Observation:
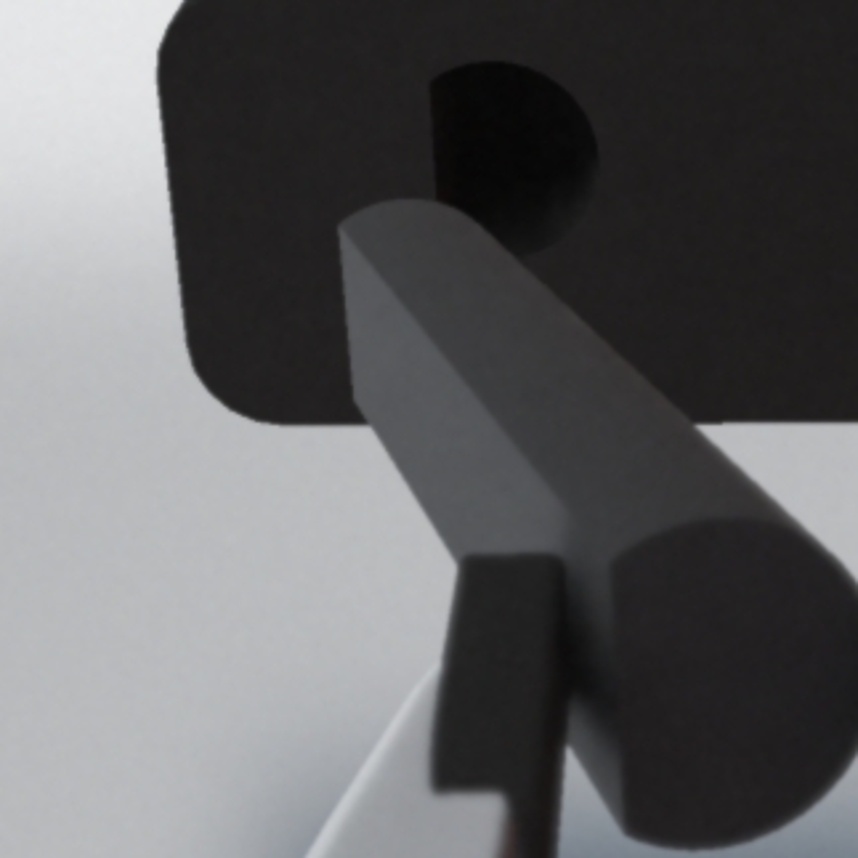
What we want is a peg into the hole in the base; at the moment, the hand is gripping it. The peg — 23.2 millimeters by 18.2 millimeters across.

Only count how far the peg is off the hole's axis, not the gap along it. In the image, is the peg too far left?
Yes
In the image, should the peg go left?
No
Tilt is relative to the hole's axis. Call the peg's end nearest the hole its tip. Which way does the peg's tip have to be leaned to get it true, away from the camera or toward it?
Toward
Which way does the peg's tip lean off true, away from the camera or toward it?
Away
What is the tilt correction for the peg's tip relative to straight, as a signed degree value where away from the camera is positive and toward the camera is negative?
-14°
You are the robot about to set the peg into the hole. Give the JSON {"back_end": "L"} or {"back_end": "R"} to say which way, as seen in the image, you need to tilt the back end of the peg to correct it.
{"back_end": "L"}
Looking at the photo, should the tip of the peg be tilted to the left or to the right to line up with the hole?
To the right.
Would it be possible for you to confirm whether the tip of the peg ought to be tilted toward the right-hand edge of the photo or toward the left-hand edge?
It ought to be tilted toward the right-hand edge.
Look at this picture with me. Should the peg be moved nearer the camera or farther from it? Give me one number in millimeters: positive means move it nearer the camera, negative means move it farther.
+4 mm
